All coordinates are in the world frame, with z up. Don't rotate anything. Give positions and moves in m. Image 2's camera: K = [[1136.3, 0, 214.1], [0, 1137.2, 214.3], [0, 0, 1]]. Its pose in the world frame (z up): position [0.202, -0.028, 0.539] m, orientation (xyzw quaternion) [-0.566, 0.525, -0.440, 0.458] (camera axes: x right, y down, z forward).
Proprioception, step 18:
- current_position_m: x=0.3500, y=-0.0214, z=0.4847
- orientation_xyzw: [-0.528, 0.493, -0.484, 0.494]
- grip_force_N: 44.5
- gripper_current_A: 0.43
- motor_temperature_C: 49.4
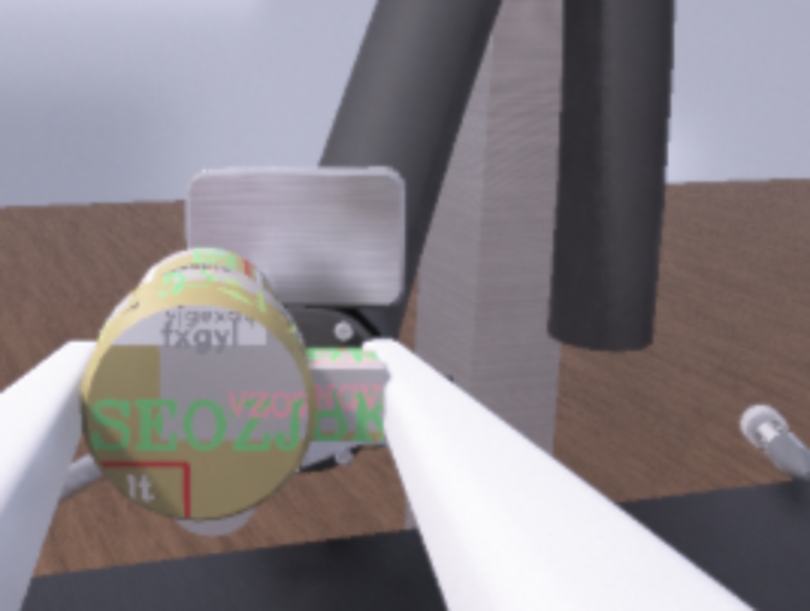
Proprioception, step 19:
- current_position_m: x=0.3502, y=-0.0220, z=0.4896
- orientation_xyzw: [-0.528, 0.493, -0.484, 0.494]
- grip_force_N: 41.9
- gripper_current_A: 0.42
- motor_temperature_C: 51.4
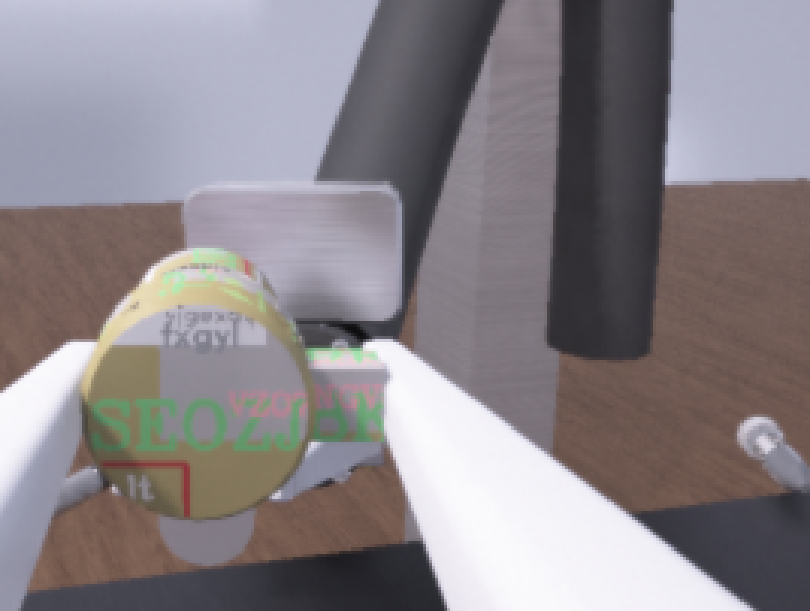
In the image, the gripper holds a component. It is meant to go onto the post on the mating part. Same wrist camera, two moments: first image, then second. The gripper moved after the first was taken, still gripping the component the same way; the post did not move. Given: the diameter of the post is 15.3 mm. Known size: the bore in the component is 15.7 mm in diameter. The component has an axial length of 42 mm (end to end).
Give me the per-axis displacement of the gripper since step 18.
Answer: x=0.0002, y=-0.0006, z=0.0049
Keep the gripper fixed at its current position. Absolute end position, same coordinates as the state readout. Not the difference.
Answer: x=0.3502, y=-0.0220, z=0.4896
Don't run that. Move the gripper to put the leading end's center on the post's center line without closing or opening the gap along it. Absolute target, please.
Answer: x=0.3488, y=-0.0224, z=0.4567
